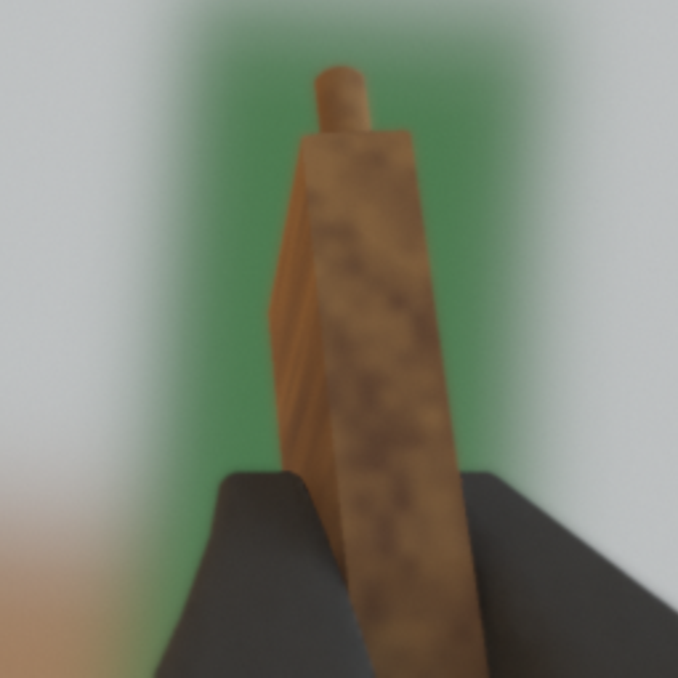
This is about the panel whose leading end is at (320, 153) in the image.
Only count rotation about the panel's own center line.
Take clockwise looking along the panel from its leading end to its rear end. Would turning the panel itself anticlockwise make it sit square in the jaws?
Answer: yes
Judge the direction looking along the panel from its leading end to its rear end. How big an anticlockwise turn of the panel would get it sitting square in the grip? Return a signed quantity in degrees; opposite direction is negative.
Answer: 2
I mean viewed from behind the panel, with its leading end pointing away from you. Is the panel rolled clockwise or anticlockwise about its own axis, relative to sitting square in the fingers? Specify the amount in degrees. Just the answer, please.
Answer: anticlockwise, 2°
